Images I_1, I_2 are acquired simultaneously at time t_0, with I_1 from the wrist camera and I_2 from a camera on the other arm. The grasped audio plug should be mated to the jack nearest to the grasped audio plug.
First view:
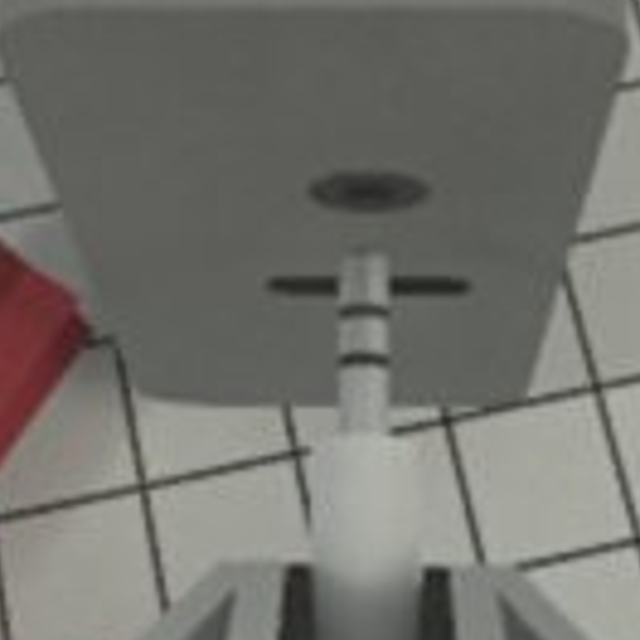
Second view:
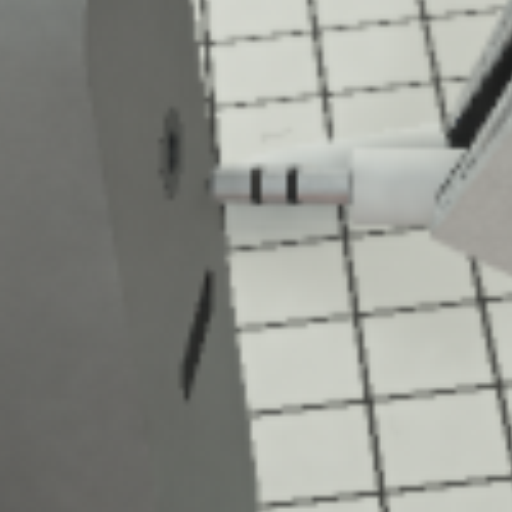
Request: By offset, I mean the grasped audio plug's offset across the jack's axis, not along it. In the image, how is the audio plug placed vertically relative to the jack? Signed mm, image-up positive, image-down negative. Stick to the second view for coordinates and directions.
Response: -3 mm
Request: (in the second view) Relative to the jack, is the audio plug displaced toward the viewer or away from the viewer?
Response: Away from the viewer
